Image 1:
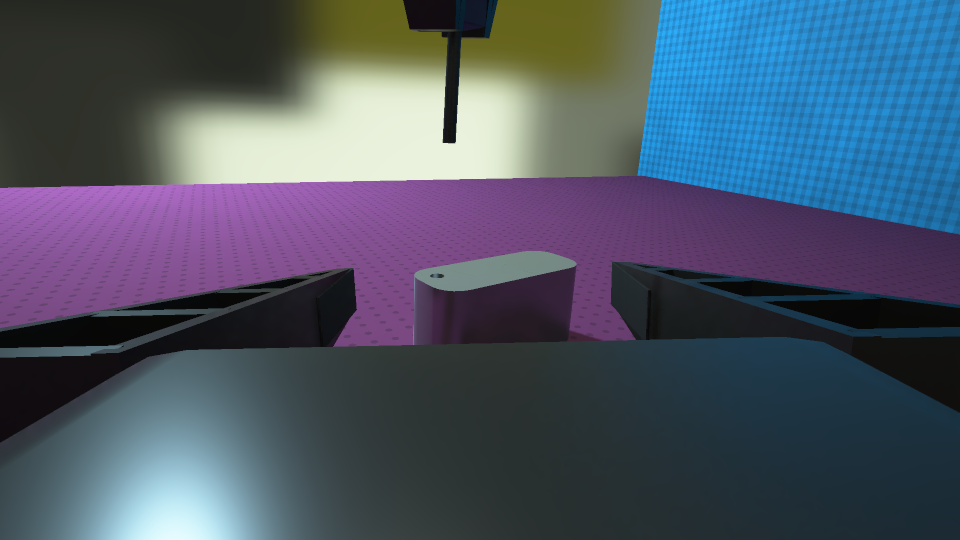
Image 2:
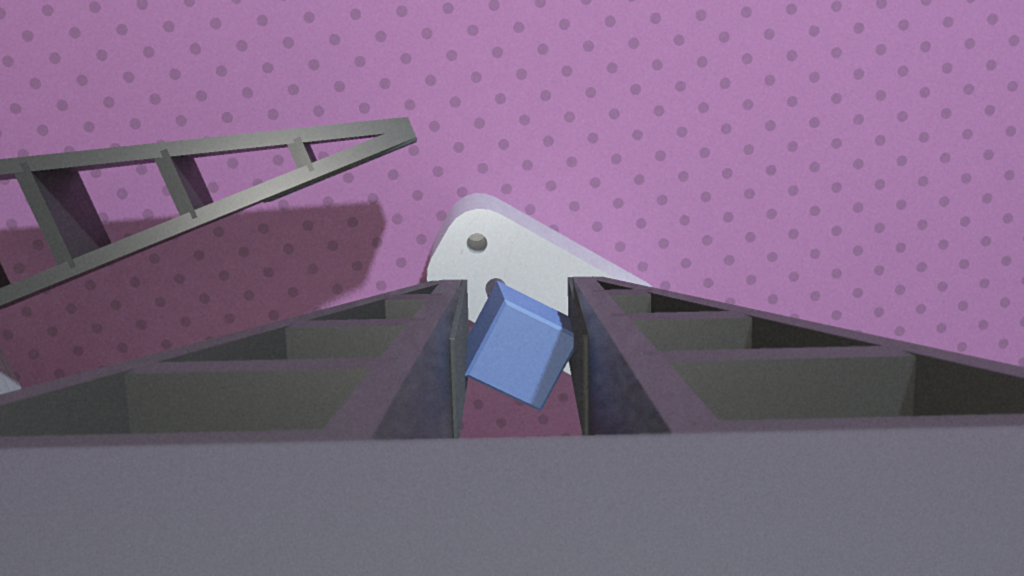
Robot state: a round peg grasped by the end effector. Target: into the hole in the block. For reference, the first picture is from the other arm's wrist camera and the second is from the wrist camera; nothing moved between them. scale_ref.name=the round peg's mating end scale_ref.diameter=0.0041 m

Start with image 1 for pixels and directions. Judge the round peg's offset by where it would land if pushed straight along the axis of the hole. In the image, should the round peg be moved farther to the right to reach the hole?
No

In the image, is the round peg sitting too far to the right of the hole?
Yes

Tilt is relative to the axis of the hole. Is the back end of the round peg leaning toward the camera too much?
No

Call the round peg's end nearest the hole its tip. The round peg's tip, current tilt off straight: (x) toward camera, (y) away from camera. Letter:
x

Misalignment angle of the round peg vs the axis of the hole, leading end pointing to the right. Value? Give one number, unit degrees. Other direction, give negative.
-1

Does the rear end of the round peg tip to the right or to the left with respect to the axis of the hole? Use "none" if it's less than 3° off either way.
none

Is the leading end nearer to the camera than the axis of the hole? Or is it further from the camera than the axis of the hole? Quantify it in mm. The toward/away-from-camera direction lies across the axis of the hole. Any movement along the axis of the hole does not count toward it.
further, 2.2 mm
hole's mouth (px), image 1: [437, 275]
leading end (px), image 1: [449, 143]
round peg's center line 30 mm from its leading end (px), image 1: [454, 40]
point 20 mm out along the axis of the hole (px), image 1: [438, 217]
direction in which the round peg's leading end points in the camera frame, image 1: [-0.07, 0.97, 0.25]
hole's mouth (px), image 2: [476, 243]
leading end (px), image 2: [495, 288]
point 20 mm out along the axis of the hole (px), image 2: [477, 258]
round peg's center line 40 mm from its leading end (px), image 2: [517, 341]
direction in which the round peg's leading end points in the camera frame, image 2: [-0.10, -0.21, 0.97]
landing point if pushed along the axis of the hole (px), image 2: [490, 249]
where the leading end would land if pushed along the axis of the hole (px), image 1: [445, 274]

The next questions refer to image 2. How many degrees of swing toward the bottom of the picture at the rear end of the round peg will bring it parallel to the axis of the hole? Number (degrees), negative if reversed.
0

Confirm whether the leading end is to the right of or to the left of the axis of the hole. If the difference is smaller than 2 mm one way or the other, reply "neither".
right
